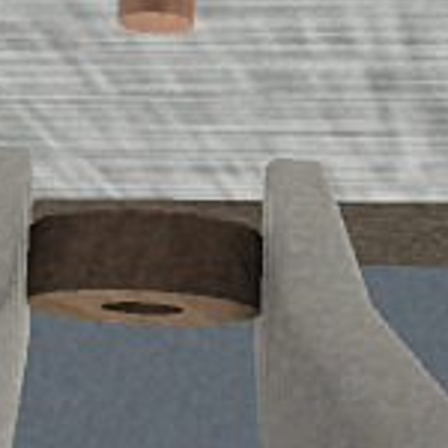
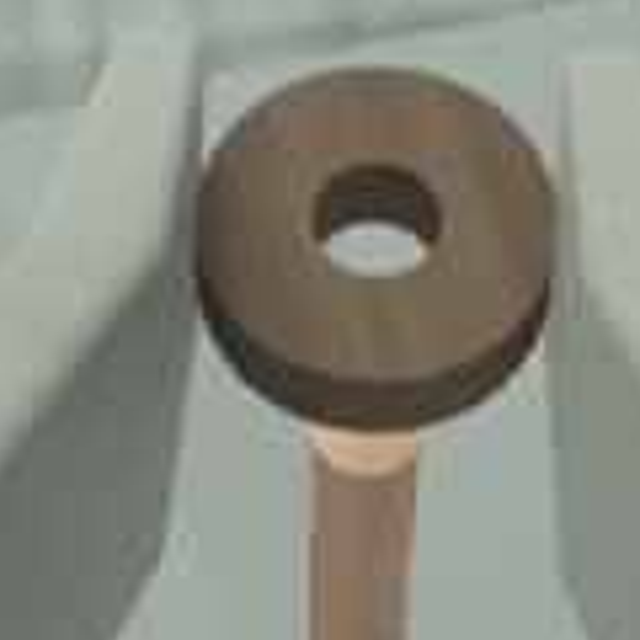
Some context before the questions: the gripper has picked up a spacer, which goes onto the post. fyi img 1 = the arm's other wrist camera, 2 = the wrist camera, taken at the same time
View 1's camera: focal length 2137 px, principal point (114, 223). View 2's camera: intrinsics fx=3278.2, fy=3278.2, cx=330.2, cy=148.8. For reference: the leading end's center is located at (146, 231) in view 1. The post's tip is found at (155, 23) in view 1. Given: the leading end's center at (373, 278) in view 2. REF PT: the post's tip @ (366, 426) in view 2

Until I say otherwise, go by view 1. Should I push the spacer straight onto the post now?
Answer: Yes. It's lined up and straight, so guide it straight on.
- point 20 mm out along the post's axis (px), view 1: (144, 268)
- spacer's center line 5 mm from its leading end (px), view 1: (143, 293)
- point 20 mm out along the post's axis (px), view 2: (375, 250)
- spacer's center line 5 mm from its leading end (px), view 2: (376, 230)
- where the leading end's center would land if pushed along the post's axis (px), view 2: (366, 425)
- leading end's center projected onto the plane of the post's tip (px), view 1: (155, 23)
